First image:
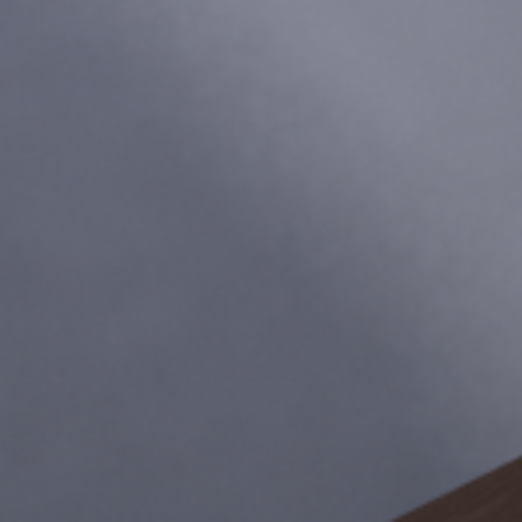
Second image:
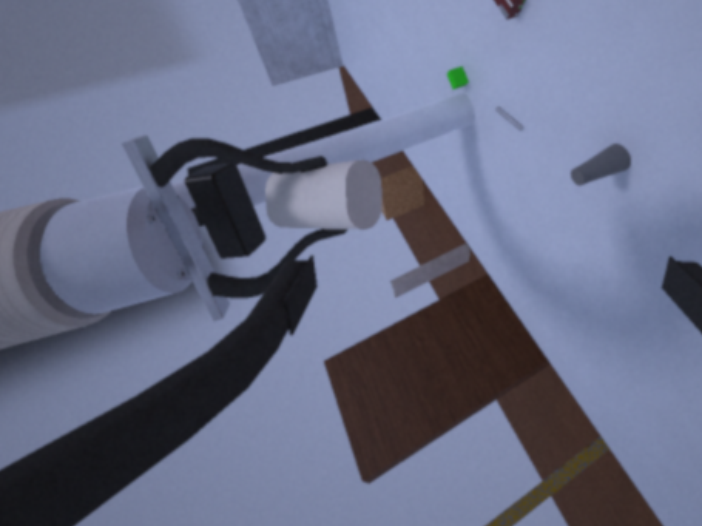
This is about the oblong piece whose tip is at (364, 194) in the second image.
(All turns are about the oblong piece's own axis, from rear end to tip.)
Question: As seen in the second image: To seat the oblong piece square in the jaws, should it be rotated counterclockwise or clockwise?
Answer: Counterclockwise
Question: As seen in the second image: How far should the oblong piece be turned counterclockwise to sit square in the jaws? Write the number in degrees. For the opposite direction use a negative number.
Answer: 24
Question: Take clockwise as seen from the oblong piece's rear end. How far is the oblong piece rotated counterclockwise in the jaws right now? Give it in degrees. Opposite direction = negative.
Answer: 24
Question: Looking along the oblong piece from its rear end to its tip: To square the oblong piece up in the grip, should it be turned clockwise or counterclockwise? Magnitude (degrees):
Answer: Clockwise, 24°
